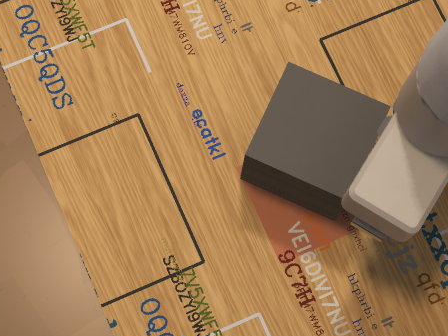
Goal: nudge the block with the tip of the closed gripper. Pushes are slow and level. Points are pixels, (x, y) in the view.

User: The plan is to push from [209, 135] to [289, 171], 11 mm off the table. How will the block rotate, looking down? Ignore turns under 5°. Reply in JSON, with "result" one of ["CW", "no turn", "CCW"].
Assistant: {"result": "CCW"}
